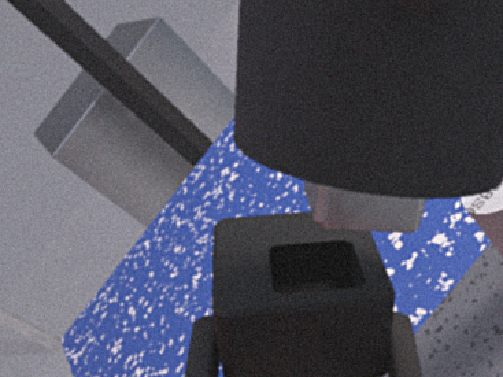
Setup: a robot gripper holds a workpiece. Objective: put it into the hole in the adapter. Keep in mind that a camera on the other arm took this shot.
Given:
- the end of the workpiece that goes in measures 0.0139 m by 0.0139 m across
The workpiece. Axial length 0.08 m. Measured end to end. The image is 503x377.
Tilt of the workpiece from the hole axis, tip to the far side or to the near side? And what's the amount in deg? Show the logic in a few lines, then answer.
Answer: If it were straight, the workpiece would be seen about 63° from end-on
It's seen about 70° from end-on
Its rear end leans 70 - 63 = 7° to the far side, so its tip points to the near side
=> near side, 7°
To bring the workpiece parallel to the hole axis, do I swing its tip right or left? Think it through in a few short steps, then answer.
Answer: Tip at x=358, y=210
20 mm back along its center line: x=387, y=45
If it were straight, that would be at x=364, y=47
The difference has a component of 23.8 px right
At about 8.85 px/mm, that's 23.8 / 8.85 = 2.7 mm
Its rear end leans asin(2.7 / 20) = 8° that way, so its tip points left
=> right
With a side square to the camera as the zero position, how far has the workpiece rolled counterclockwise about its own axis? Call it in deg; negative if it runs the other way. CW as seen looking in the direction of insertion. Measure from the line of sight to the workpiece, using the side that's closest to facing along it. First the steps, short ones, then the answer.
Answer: Across its tip, its midline runs from x=310, y=207 to x=405, y=214
Square to the camera, that would run from x=310, y=203 to x=407, y=218
So it's rolled about 15° counterclockwise
=> 15
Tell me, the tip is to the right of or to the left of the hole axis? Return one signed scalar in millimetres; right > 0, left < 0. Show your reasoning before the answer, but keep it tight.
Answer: Tip at x=358, y=210, hole at x=315, y=265
Gap along the axis ≈ 12.8 mm
Pushed straight in, it lands at x=355, y=289
Its miss has a component of 40.5 px right
Scale that way ≈ 6.5 px/mm
Offset = 40.5 / 6.5 = 6.2 mm
=> 6.2
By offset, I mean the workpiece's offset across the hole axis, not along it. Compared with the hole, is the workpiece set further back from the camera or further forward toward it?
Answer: Further forward
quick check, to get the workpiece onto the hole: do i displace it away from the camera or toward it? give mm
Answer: away from the camera, 6.6 mm
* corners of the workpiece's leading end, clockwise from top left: x=304, y=190, x=393, y=196, x=419, y=234, x=316, y=227
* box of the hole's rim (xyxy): [267, 239, 368, 295]
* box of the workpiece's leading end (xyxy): [304, 190, 419, 234]
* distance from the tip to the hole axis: 9.0 mm
